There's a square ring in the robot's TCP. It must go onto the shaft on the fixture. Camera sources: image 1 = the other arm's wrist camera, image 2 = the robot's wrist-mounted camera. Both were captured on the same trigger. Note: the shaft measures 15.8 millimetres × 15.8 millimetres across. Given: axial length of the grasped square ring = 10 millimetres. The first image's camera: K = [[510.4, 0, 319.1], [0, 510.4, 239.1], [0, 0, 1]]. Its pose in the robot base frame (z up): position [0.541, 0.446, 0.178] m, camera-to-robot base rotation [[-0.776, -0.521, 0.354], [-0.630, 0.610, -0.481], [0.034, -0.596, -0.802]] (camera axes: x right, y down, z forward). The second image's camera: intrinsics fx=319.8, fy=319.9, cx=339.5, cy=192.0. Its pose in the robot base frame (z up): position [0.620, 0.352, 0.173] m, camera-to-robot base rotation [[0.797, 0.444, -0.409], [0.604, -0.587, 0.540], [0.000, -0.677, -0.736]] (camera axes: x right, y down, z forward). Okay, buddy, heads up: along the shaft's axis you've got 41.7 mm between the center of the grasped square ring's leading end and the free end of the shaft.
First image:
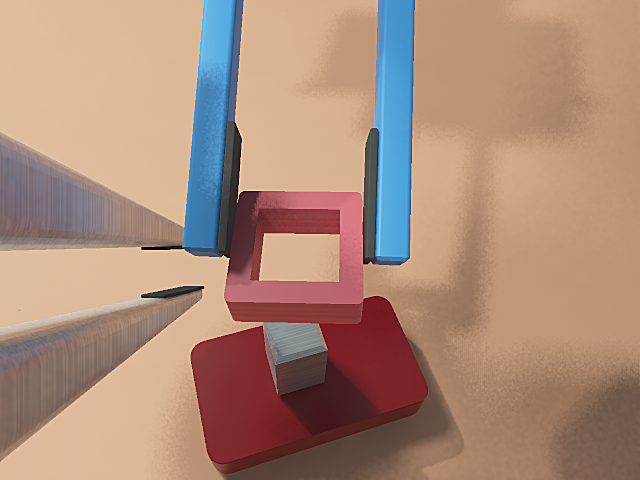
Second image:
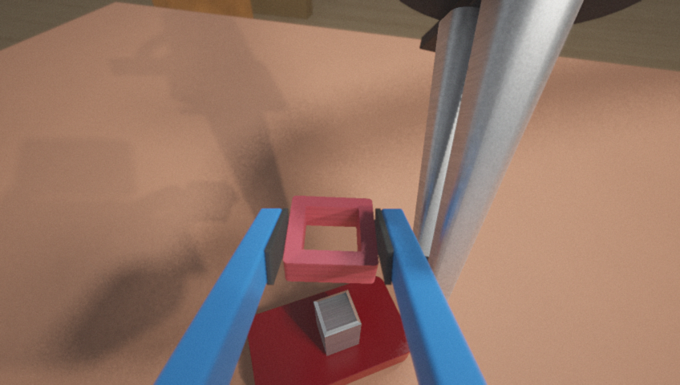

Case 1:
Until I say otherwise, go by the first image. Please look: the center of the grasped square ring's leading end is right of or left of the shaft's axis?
right

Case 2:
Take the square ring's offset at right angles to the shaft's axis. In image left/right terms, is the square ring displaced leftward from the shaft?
No

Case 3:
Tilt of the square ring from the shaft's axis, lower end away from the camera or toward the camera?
away

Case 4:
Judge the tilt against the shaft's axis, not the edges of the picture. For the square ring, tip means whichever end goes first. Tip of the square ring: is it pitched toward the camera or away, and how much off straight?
Away, 4°

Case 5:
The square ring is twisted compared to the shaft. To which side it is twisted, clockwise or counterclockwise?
Clockwise

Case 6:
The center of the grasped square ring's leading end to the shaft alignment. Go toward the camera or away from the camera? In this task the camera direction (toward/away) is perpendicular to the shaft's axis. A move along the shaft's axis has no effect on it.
away

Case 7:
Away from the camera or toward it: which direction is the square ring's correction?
Away from the camera.

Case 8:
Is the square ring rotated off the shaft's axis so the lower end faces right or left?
right

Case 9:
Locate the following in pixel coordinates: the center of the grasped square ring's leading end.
(299, 266)

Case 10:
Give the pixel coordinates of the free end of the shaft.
(294, 331)

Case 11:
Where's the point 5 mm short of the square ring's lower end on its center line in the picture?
(298, 255)

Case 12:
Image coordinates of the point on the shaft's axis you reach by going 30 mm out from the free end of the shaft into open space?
(293, 276)

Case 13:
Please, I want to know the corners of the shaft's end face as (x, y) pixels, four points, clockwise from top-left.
(267, 318), (309, 307), (322, 345), (278, 357)

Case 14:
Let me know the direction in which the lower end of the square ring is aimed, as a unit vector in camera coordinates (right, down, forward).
[0.03, 0.54, 0.84]

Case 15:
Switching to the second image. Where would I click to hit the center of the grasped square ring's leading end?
(330, 246)

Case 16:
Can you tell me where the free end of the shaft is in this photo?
(336, 311)

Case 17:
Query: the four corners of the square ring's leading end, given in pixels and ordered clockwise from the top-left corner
(294, 214), (368, 217), (374, 284), (284, 281)

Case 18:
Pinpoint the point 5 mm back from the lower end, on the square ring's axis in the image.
(331, 237)

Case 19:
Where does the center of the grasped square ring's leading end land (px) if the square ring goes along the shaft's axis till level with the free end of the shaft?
(332, 300)

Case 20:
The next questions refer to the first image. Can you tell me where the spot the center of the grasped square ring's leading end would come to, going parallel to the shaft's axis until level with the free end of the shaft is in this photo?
(299, 346)
